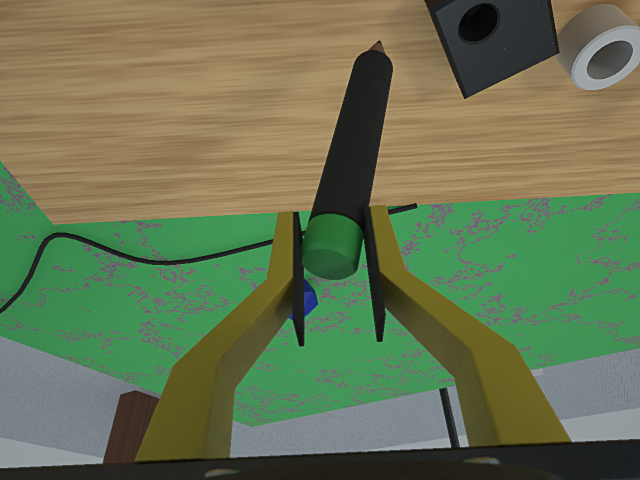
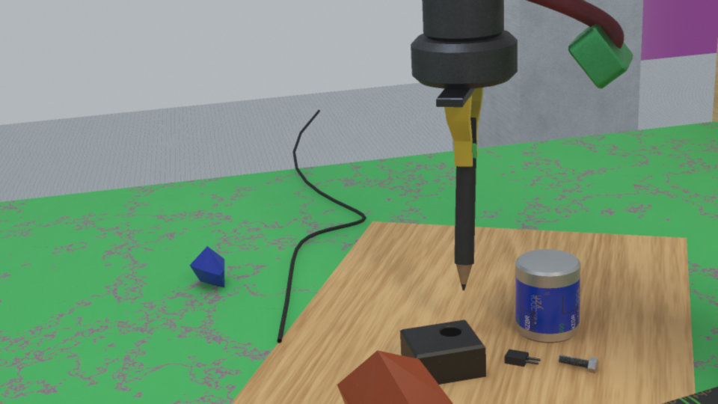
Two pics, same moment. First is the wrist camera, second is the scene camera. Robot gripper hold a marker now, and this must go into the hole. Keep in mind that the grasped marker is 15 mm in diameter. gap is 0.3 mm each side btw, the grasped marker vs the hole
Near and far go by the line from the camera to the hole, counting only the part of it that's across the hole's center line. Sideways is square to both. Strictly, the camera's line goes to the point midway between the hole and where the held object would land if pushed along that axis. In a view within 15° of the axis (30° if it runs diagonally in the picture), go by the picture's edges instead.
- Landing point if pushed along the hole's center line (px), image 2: (463, 304)
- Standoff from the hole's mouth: 12.0 mm
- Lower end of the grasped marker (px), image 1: (379, 42)
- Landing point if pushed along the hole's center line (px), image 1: (375, 28)
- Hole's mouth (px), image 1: (479, 24)

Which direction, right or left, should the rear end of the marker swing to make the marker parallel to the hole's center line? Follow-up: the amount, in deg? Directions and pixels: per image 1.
11.7° right
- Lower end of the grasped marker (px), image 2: (463, 290)
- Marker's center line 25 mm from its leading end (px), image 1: (371, 75)
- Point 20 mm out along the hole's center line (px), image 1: (492, 47)
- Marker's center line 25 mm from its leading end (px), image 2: (464, 258)
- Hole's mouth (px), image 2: (450, 331)

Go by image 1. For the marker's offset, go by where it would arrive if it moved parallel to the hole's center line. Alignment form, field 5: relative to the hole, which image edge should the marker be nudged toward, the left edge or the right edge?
Right edge

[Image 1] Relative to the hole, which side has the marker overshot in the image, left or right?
Left
